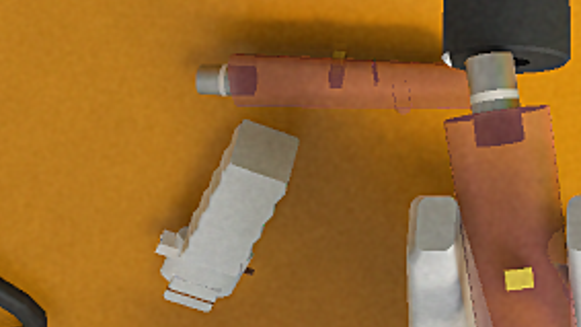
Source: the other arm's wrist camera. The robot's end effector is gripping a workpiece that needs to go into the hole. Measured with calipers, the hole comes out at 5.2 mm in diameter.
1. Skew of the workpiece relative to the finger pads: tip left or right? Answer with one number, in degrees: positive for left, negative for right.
8
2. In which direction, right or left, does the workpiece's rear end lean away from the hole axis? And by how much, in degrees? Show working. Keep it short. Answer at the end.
Tip at [488, 57]
20 mm back along its center line: [516, 252]
If it were straight, that would be at [486, 254]
The difference has a component of 29.2 px right
At about 10.02 px/mm, that's 29.2 / 10.02 = 2.9 mm
Its rear end leans asin(2.9 / 20) = 8° that way, so its tip points left
Final answer: right, 8°
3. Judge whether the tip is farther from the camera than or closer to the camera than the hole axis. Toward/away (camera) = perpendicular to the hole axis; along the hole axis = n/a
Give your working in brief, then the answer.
Tip at [488, 57], hole at [506, 62]
Gap along the axis ≈ 0.8 mm
Pushed straight in, it lands at [488, 49]
Its miss has a component of 13.1 px closer to the camera
Scale that way ≈ 1.93 px/mm
Offset = 13.1 / 1.93 = 6.8 mm
Final answer: closer
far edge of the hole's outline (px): [506, 67]
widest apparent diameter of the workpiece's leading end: 48 px
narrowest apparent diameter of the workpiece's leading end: 8 px
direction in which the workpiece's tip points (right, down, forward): [-0.14, -0.97, 0.22]
